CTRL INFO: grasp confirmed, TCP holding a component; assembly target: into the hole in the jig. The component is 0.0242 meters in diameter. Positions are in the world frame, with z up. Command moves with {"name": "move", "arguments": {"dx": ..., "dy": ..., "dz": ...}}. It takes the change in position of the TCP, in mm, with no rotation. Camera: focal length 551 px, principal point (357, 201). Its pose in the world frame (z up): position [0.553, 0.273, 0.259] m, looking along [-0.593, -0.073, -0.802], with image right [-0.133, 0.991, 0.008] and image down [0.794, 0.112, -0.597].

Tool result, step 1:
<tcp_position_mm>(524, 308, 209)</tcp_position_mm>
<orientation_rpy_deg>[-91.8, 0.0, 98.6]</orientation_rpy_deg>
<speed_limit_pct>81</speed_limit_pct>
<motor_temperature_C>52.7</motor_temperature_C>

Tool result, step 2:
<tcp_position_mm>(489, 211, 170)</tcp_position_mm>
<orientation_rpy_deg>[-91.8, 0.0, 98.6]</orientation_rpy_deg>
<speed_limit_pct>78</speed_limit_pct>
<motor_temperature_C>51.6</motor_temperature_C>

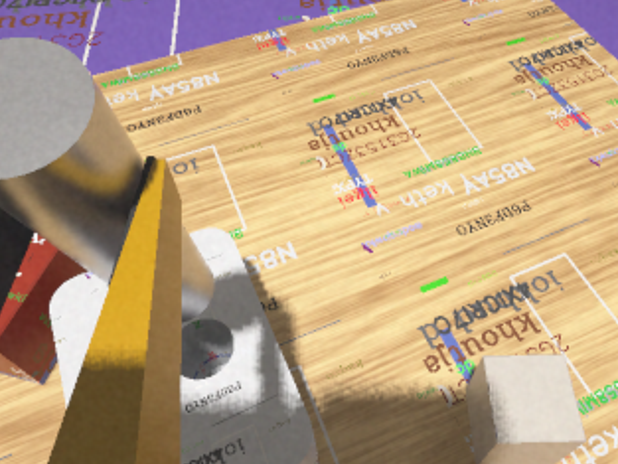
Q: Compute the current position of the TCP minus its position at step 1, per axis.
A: (-35, -97, -39)

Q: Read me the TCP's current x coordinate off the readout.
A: 489 mm

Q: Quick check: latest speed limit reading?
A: 78%

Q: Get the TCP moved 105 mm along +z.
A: {"name": "move", "arguments": {"dx": 0, "dy": 0, "dz": 105}}

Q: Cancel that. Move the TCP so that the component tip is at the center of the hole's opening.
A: {"name": "move", "arguments": {"dx": 5, "dy": 1, "dz": -40}}
